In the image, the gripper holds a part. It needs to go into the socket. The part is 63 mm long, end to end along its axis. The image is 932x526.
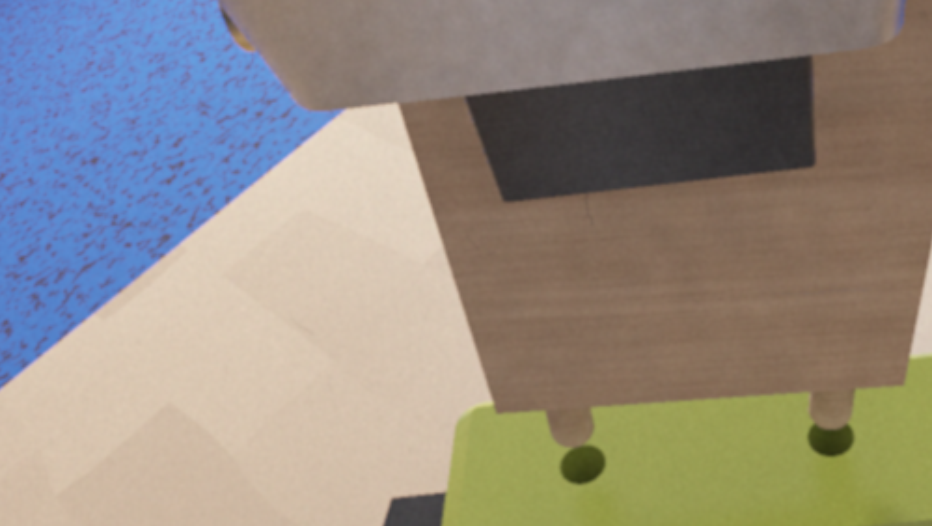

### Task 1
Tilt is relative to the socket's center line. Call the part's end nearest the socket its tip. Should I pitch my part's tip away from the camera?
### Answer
No.
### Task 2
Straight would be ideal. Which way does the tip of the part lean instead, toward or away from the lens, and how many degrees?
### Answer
Away from the lens, 7°
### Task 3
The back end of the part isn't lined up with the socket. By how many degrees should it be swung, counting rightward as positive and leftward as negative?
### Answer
-3°
